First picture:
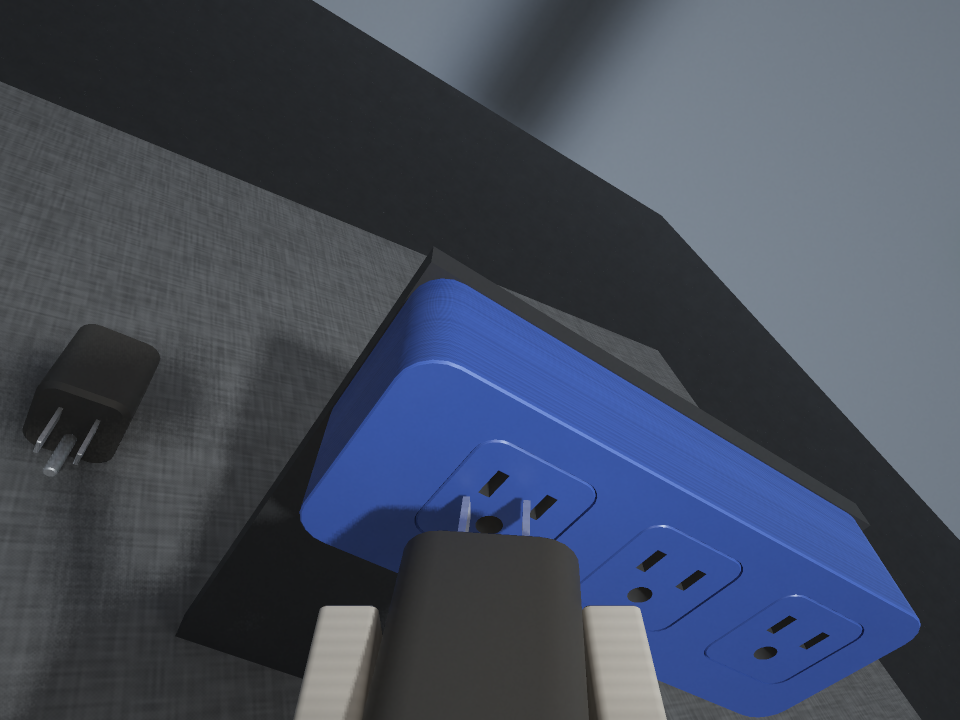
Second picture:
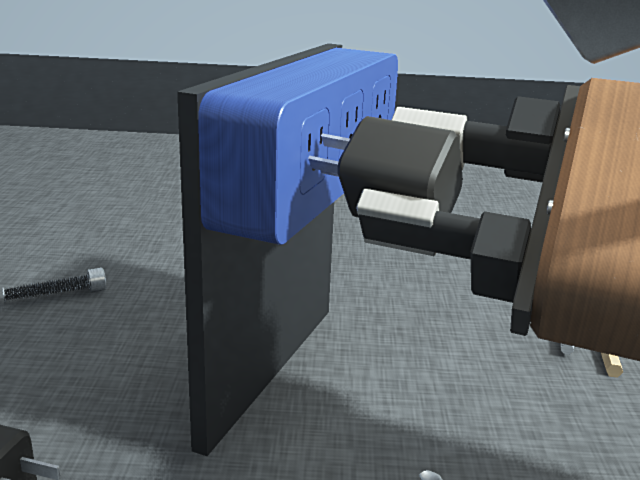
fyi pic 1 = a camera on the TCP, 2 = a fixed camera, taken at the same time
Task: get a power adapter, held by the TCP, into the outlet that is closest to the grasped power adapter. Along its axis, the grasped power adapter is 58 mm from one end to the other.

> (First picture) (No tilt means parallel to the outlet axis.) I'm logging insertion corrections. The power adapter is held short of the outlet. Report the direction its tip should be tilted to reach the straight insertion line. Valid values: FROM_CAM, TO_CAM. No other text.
TO_CAM
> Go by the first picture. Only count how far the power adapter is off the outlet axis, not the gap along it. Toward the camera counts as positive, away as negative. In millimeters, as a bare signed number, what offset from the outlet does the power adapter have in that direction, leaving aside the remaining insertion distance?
-3
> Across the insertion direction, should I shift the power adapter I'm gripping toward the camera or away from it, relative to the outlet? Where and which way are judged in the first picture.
I should shift it toward the camera.
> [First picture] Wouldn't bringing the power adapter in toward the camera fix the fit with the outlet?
Yes
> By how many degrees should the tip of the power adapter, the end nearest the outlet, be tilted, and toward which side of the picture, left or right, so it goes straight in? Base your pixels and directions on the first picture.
5° to the left
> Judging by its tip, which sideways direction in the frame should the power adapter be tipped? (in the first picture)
Left
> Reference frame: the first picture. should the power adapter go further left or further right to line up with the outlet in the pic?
further right
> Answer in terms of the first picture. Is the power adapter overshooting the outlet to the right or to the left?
left
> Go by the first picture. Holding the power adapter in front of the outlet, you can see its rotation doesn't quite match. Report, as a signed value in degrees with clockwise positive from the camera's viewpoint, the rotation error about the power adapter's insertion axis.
-34 degrees
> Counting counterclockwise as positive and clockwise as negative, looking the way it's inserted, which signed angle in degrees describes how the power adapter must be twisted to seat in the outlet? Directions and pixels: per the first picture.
-34°
